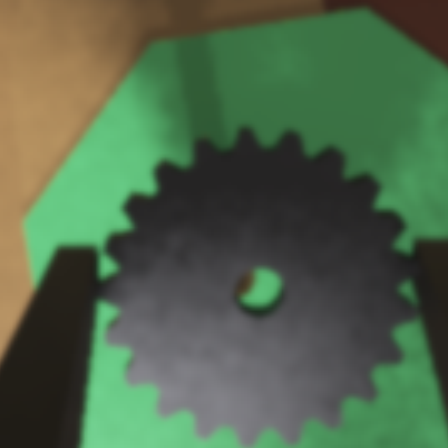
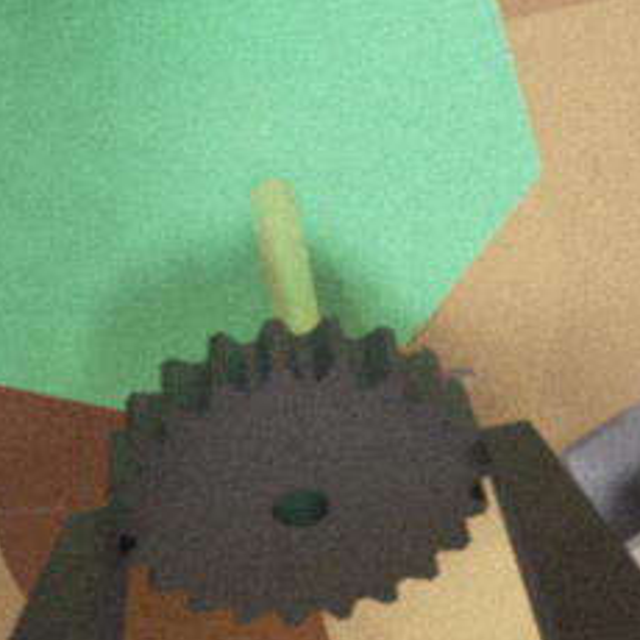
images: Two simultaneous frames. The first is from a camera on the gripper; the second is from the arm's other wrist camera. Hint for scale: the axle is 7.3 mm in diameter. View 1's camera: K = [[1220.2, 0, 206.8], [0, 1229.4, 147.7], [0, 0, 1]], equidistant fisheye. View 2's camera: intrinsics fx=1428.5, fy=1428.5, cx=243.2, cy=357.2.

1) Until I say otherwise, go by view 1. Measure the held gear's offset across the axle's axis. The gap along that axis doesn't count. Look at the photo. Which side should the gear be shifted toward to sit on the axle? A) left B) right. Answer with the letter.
A

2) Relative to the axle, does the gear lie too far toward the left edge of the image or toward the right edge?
It lies too far toward the right edge.

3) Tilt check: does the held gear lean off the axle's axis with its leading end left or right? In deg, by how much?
0°

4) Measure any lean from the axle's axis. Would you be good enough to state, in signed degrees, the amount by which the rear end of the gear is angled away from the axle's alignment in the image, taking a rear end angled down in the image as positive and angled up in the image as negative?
+7°

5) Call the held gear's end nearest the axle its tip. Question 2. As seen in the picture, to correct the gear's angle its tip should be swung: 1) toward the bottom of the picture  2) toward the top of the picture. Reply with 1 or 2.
1
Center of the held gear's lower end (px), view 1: [257, 282]
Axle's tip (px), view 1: [235, 278]
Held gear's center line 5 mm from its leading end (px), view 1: [258, 288]
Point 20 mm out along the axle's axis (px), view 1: [238, 286]
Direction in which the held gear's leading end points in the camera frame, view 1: [0.01, -0.08, 1.00]
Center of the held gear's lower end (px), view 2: [293, 456]
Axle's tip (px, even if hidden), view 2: [305, 386]
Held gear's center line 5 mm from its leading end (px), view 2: [297, 483]
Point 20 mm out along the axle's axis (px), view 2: [324, 500]
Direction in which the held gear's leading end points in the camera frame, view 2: [-0.08, -0.67, 0.74]
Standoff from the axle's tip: 11.8 mm
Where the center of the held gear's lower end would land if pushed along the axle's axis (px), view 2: [282, 391]
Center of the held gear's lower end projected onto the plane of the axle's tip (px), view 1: [254, 277]
